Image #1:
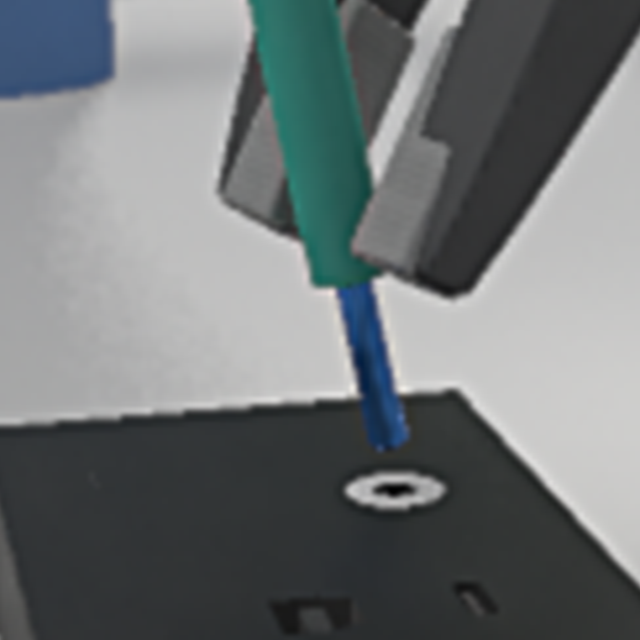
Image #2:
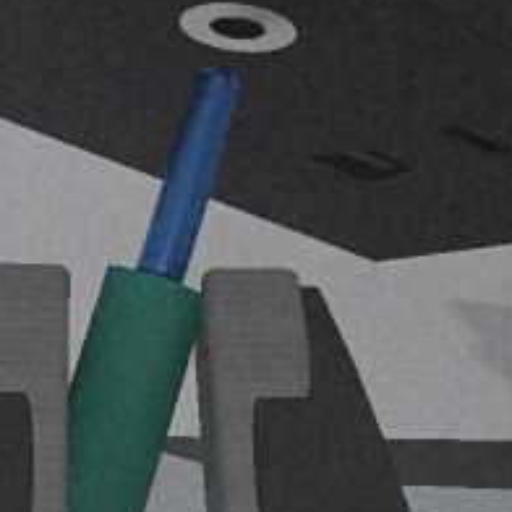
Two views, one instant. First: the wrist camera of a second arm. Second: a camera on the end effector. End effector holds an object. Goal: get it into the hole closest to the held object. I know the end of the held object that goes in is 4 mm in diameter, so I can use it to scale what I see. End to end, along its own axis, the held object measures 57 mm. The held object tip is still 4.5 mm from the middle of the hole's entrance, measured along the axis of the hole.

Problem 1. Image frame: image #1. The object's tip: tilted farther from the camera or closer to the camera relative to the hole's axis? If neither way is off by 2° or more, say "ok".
ok
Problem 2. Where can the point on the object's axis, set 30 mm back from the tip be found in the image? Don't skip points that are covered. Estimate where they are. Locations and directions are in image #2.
(111, 430)
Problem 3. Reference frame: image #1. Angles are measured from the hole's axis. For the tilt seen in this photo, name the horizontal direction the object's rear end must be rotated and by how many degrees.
Right, 11°
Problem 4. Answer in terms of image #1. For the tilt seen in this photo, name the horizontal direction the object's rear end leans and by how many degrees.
Left, 11°
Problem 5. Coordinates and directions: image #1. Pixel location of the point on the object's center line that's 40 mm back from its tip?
(303, 56)
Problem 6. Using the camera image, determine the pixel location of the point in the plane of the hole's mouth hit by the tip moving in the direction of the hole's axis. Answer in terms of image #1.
(390, 487)
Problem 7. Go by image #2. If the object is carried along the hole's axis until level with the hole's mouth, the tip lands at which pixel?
(227, 25)
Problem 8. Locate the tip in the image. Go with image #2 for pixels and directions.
(221, 74)
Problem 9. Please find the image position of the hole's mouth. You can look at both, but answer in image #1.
(395, 490)
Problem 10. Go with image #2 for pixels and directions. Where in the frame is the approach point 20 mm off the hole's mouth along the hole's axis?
(209, 257)
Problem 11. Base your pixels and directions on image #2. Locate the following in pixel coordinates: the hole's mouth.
(237, 27)
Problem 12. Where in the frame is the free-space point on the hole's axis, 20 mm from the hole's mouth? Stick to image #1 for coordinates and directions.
(392, 300)
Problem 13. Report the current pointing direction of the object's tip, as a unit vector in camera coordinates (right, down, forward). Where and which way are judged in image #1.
[0.21, 0.91, 0.36]
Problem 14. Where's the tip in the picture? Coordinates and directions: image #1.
(389, 446)
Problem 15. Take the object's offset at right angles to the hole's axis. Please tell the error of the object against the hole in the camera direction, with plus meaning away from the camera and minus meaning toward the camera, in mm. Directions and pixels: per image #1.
+1 mm
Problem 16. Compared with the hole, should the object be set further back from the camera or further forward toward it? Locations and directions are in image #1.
Further forward
